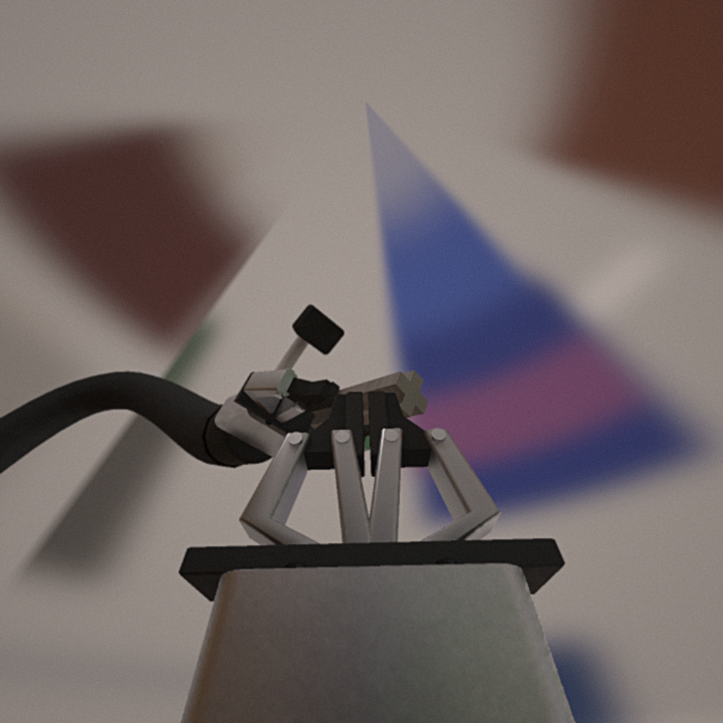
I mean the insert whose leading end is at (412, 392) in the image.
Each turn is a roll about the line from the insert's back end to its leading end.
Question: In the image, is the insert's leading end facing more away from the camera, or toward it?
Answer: Toward
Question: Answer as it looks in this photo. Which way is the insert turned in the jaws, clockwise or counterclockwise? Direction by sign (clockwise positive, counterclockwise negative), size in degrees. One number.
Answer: 7
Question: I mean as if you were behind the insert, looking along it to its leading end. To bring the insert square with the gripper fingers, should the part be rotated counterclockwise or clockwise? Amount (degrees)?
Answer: 7° clockwise
